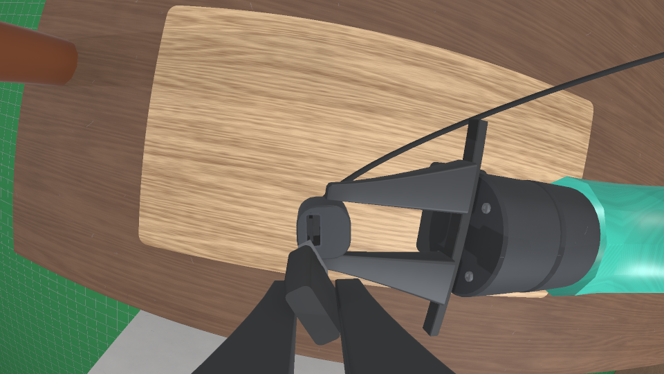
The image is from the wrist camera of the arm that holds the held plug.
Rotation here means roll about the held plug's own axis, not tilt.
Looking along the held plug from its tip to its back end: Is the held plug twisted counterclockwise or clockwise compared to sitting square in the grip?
clockwise

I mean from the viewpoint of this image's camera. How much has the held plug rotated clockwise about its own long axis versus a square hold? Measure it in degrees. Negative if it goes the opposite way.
-27
